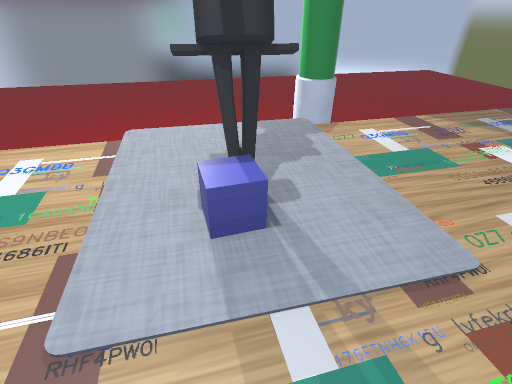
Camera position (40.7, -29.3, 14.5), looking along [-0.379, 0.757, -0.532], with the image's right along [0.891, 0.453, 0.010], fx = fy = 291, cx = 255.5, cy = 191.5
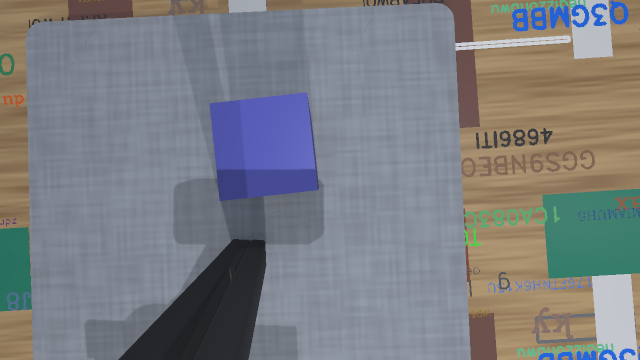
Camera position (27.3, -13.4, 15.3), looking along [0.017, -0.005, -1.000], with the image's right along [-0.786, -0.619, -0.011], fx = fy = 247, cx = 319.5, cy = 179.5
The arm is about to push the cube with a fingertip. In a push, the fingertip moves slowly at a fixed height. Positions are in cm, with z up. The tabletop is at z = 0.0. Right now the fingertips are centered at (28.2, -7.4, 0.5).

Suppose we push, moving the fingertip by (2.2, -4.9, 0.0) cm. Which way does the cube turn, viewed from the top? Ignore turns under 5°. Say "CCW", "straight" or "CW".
CW
